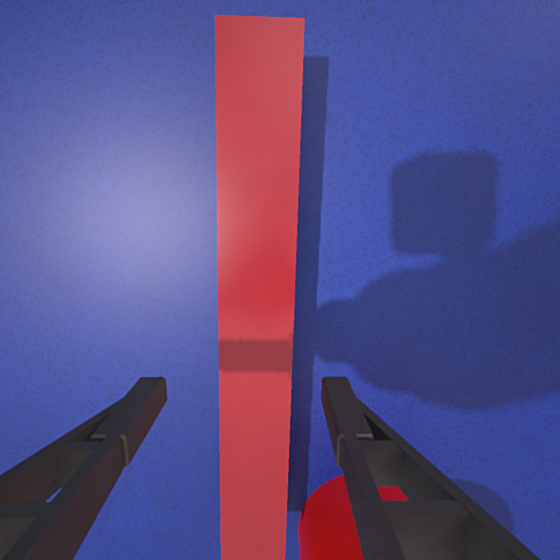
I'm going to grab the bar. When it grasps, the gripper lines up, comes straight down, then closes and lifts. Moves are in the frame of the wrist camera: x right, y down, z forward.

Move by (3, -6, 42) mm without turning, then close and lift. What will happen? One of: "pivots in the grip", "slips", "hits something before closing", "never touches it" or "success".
success

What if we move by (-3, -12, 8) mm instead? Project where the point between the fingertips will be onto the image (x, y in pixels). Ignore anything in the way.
(238, 346)

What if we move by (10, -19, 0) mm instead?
(276, 328)

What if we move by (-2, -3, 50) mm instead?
(251, 347)
